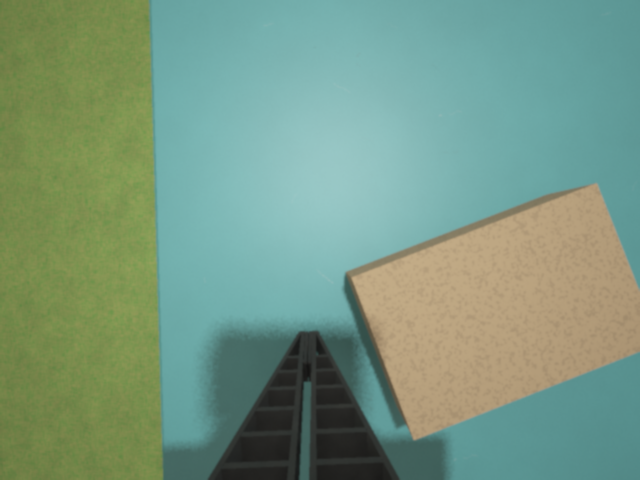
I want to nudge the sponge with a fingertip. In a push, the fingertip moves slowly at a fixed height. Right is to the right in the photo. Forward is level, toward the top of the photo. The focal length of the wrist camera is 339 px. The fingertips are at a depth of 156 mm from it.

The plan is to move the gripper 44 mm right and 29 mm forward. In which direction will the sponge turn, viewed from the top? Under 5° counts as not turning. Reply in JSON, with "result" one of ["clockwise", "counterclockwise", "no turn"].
{"result": "clockwise"}
